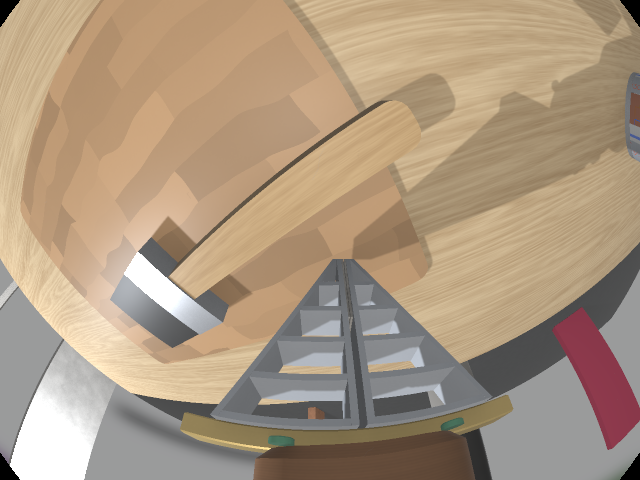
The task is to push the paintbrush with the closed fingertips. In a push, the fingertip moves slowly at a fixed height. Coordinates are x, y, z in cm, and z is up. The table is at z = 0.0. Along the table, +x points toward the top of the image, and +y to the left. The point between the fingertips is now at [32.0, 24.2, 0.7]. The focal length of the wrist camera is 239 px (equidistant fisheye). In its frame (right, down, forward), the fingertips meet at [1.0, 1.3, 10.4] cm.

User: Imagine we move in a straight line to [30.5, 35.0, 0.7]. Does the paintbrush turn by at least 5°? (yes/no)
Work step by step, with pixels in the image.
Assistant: The push goes from [342, 269] to [149, 284].
In the image, it goes mostly left.
The center of mass is at [187, 279].
The push's line passes through the center of mass.
Pushing left, through the center of mass, slides it with almost no turn.
Answer: no
